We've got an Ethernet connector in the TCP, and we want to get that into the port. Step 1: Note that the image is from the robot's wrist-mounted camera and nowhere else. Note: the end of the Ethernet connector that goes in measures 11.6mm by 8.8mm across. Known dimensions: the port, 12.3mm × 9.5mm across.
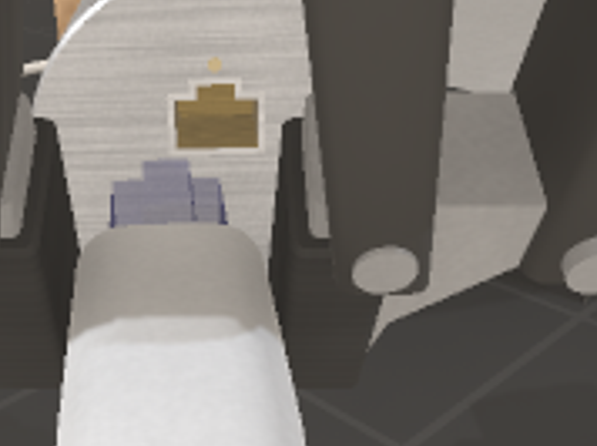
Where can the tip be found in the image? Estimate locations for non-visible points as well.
(166, 206)
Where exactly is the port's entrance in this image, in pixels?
(216, 124)
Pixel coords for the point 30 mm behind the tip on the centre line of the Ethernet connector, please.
(176, 371)
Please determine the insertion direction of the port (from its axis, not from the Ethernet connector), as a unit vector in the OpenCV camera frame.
[0.01, -0.59, 0.81]
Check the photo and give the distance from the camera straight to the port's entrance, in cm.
12.9 cm
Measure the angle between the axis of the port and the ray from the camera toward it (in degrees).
19 degrees
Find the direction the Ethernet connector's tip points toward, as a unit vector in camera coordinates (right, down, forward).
[-0.06, -0.62, 0.79]
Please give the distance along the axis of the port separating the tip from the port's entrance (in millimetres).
36 mm
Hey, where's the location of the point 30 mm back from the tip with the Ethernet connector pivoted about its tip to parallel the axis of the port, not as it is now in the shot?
(153, 360)
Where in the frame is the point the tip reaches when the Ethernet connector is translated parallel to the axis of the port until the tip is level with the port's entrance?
(175, 101)
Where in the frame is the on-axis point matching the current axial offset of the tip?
(220, 234)
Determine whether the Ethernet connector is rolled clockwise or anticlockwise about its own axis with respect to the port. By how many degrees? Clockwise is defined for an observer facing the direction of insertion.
Clockwise, 2 degrees
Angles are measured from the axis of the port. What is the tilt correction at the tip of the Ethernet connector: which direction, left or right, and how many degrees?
Right, 4°
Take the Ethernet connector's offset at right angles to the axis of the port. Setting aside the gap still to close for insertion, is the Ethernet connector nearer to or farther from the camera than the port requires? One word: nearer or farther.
nearer
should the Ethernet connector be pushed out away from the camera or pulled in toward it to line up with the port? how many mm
pushed out away from the camera, 3 mm
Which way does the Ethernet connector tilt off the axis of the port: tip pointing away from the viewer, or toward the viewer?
Toward
